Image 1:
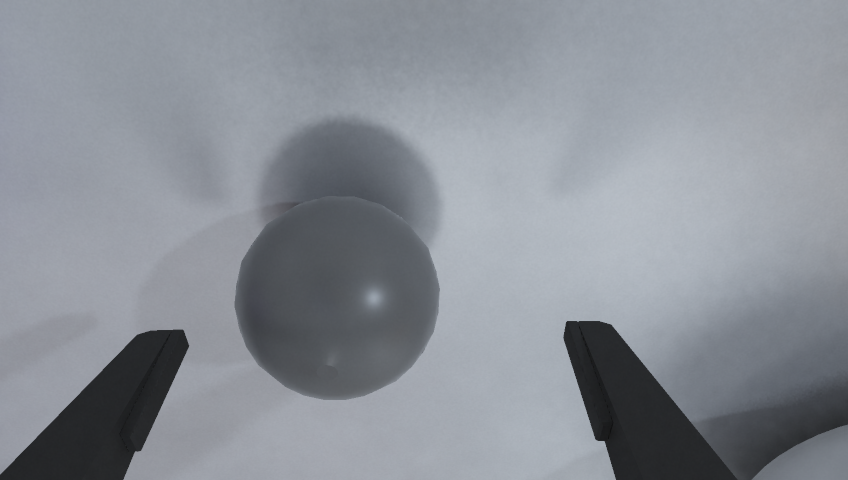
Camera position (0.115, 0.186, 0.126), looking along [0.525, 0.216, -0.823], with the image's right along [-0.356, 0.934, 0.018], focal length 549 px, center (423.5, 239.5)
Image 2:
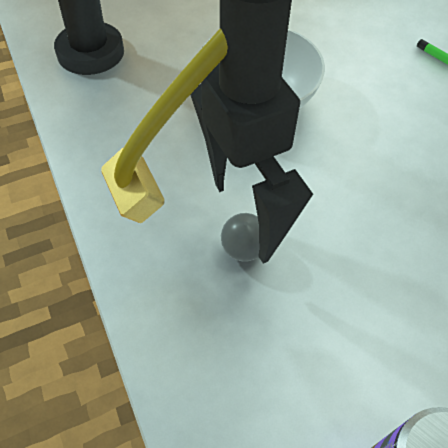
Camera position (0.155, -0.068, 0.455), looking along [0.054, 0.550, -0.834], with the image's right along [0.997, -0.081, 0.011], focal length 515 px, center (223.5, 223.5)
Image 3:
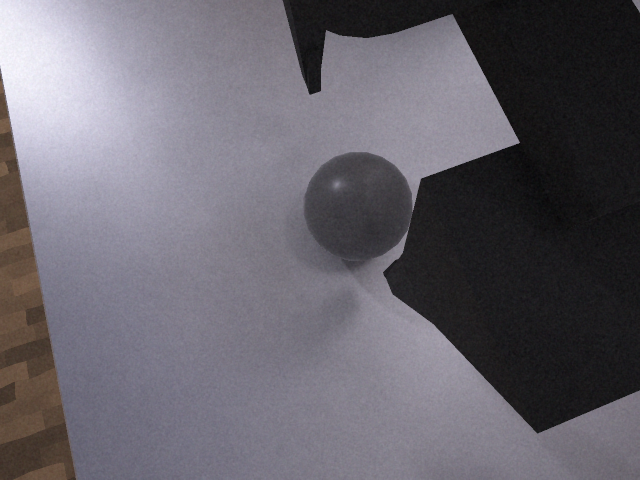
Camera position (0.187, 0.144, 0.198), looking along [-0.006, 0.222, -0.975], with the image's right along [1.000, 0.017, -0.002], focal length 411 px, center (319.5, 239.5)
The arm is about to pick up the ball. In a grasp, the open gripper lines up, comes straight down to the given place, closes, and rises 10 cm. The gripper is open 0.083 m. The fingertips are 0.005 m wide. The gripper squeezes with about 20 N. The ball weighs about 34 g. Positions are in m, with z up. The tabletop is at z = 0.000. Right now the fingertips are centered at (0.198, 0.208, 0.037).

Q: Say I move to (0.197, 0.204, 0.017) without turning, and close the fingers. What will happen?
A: It's held firmly, and lifts cleanly.

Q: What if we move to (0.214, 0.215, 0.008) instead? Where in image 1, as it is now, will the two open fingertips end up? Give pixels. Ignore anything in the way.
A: (241, 307) and (535, 300)
